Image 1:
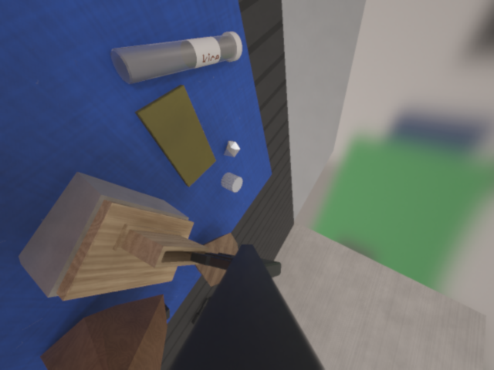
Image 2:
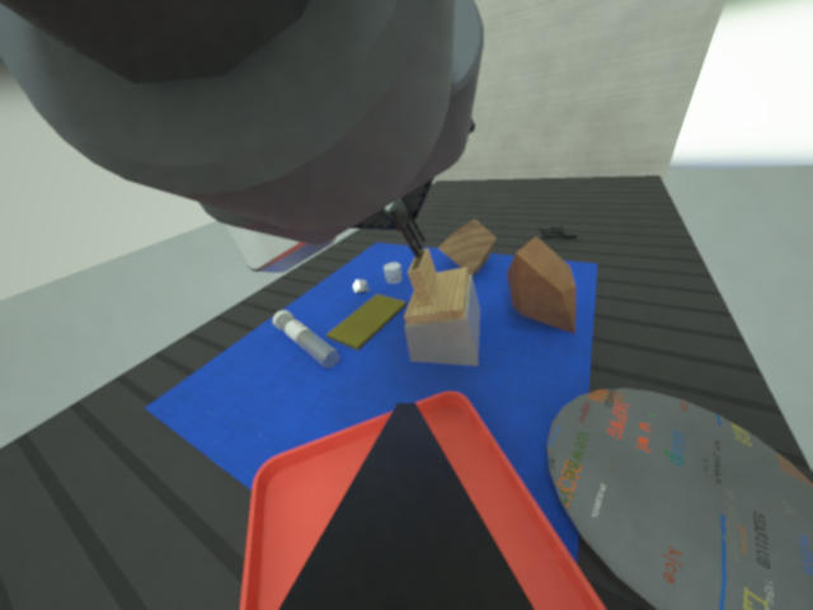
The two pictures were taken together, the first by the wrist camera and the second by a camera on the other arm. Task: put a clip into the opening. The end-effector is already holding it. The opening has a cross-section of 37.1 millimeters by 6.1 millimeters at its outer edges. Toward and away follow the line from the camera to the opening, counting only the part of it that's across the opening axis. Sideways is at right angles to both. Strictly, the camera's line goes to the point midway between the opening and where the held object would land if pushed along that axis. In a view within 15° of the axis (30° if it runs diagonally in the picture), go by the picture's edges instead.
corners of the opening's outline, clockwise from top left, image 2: (419, 251), (425, 250), (417, 269), (410, 270)
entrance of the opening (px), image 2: (418, 259)
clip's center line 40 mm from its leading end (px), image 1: (260, 268)
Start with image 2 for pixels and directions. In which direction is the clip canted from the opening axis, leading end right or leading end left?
right
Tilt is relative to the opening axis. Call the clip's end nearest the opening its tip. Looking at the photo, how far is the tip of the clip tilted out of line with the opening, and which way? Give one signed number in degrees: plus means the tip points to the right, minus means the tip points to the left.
10.1°
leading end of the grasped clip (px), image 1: (207, 256)
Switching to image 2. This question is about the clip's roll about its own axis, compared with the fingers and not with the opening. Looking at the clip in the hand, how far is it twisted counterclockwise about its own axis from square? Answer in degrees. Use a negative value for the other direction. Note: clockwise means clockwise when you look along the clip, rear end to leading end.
-19.3
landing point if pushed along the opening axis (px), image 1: (204, 255)
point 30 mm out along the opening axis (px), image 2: (407, 227)
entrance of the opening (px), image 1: (186, 256)
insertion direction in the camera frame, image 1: [-0.88, -0.18, 0.45]
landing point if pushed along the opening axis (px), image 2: (422, 250)
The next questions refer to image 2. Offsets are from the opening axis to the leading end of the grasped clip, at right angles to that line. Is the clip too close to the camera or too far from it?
Too far
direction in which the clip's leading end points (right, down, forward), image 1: [-0.89, 0.00, 0.45]
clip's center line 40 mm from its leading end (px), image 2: (400, 209)
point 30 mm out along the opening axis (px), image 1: (227, 276)
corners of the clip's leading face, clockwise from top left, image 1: (191, 252), (220, 252), (219, 259), (189, 261)
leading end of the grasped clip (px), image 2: (421, 248)
